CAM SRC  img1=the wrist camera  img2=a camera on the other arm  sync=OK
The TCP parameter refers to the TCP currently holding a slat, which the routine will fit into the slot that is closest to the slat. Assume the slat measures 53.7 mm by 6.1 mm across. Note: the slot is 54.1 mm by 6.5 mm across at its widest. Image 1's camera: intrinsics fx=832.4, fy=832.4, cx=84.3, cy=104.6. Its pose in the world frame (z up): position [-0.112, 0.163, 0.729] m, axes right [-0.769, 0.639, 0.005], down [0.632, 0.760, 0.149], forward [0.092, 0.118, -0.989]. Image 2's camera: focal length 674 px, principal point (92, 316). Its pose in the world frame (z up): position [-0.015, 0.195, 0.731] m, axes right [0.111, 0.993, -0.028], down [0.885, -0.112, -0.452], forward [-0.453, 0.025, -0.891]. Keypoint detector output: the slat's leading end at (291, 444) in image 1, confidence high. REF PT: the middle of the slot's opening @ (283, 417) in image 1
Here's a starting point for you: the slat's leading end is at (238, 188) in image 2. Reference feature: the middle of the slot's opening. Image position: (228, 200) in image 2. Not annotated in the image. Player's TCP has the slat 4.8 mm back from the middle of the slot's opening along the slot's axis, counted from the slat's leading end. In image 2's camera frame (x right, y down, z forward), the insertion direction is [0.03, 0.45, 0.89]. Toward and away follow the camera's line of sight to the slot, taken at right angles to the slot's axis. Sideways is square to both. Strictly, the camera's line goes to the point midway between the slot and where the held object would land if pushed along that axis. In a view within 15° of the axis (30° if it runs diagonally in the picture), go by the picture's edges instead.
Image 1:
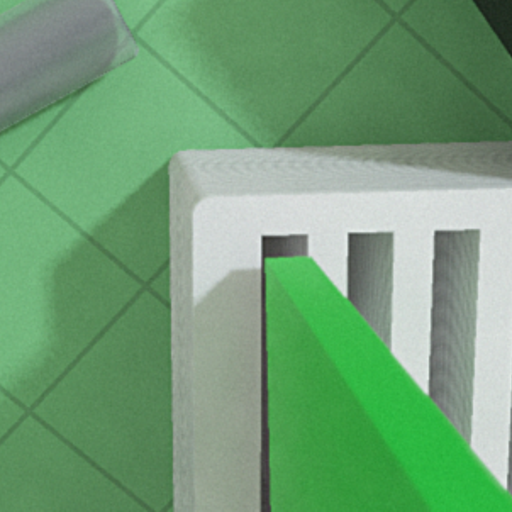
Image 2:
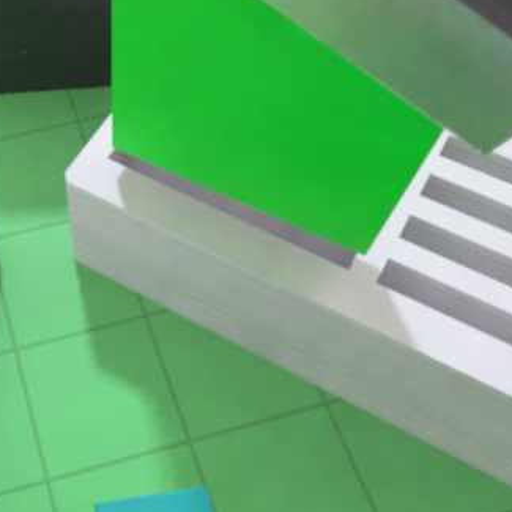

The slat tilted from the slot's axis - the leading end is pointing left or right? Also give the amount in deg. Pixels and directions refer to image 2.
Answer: 0°
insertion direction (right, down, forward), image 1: [0.00, -0.15, 0.99]
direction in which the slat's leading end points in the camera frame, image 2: [0.03, 0.45, 0.89]
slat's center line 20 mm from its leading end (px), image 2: (258, 115)
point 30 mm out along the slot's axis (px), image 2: (256, 89)
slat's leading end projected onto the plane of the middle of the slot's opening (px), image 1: (283, 426)

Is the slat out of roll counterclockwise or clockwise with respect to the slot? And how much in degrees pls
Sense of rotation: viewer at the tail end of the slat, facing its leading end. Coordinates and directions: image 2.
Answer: 1° counterclockwise
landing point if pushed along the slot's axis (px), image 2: (234, 203)
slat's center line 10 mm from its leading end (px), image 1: (311, 489)
